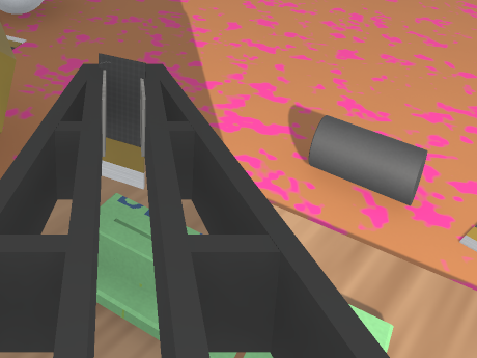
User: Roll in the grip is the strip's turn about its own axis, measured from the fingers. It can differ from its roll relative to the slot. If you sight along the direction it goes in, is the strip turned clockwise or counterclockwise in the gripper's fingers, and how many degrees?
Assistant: Clockwise, 29 degrees
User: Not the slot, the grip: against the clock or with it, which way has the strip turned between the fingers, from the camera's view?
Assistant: with
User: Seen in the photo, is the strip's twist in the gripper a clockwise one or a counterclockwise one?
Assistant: It's a clockwise twist.
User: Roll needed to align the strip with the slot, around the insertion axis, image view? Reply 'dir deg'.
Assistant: cw 4
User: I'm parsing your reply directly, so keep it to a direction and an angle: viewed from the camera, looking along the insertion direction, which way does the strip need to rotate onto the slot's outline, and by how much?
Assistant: clockwise 4°
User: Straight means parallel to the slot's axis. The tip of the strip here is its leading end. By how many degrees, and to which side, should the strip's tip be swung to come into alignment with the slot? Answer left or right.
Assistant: 4 degrees, left
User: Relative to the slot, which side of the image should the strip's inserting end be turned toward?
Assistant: Left
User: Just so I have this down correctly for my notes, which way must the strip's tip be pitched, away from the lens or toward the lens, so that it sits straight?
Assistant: Away
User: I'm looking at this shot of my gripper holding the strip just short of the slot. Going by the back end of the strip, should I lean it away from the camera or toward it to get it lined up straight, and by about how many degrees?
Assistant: Toward the camera, 2°
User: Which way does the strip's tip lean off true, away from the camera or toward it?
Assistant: Toward
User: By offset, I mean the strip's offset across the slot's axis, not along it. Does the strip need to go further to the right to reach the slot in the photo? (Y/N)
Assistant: Y
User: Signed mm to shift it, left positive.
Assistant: -4.1 mm
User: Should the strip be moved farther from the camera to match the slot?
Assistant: Yes
